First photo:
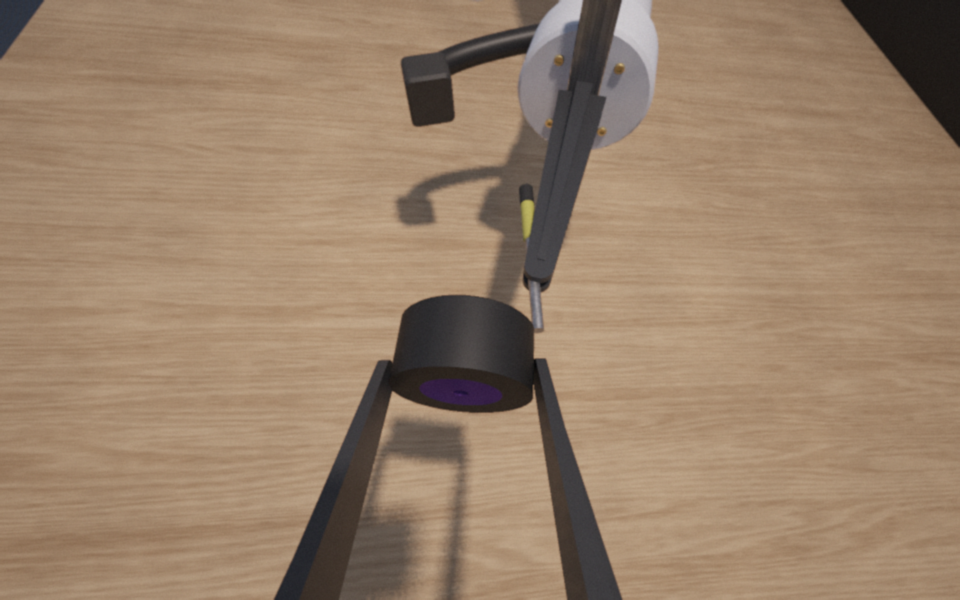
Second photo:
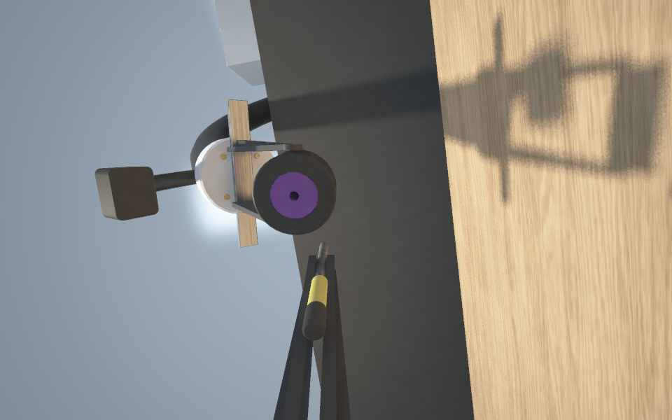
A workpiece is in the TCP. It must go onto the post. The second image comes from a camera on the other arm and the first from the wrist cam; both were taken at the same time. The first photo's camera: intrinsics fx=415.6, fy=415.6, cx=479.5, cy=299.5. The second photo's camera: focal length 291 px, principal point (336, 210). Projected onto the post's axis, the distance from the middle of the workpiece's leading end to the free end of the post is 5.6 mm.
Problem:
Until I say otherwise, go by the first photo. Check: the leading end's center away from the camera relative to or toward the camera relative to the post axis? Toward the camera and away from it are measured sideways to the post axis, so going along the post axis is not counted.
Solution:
toward
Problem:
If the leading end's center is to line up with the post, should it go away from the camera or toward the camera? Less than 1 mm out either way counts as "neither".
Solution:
away
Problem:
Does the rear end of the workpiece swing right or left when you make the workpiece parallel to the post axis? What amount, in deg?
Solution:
right, 5°
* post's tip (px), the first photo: (538, 330)
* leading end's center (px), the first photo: (467, 327)
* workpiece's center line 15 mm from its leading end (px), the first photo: (462, 373)
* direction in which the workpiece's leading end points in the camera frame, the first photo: [0.08, -0.86, 0.50]
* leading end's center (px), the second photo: (294, 196)
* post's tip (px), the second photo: (324, 245)
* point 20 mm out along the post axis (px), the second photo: (325, 234)
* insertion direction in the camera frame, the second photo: [0.00, 0.19, -0.98]
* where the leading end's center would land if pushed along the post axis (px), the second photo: (292, 197)
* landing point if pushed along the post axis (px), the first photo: (467, 311)
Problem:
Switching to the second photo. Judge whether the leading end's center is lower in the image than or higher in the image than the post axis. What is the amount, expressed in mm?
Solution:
higher, 23.6 mm
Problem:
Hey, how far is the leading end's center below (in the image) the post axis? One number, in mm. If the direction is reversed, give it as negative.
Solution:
-23.6
